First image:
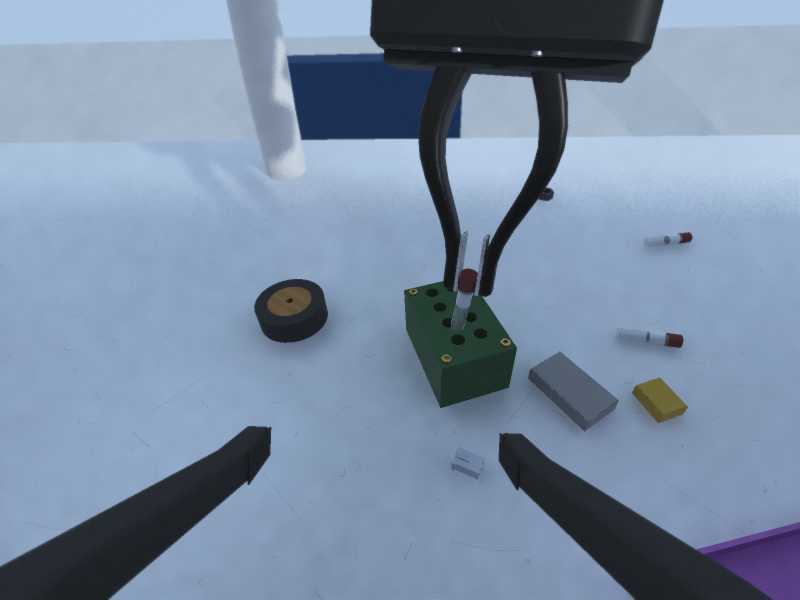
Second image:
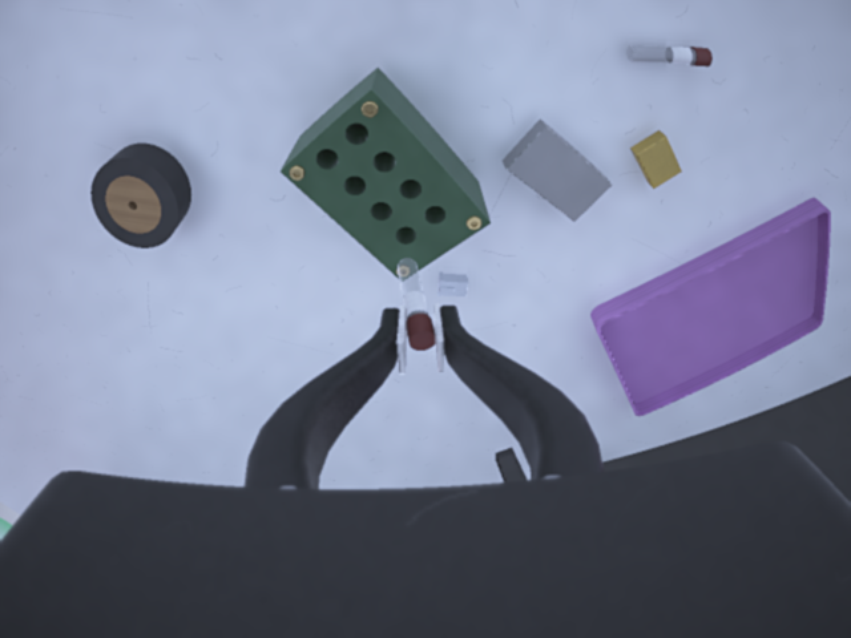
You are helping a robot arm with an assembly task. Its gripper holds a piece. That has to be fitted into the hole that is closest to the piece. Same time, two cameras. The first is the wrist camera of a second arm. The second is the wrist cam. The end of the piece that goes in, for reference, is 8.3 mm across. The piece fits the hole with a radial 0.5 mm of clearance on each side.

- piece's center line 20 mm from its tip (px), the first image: [462, 305]

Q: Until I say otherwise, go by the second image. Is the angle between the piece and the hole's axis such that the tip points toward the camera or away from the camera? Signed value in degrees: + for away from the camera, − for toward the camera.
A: -1

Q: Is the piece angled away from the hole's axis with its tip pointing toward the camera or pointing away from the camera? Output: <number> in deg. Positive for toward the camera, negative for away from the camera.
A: +1
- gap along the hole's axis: 16 mm
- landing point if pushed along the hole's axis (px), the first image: [456, 344]
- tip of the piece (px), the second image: [406, 265]
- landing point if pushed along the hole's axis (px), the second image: [406, 244]
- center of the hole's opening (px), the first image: [457, 339]
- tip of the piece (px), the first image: [457, 327]
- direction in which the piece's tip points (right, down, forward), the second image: [-0.16, -0.69, 0.71]

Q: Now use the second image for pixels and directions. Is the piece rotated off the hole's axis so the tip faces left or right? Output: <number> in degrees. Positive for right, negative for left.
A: -7

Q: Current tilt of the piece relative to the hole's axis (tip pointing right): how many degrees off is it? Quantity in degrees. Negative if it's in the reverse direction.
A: -7
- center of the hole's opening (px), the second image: [406, 235]
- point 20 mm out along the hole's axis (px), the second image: [406, 262]
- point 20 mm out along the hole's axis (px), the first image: [459, 317]
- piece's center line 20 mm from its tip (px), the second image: [413, 296]

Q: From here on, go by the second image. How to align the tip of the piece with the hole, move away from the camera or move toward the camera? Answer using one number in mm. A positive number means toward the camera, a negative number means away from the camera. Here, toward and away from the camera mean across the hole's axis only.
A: +5

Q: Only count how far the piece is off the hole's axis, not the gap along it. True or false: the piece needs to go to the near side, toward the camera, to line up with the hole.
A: True
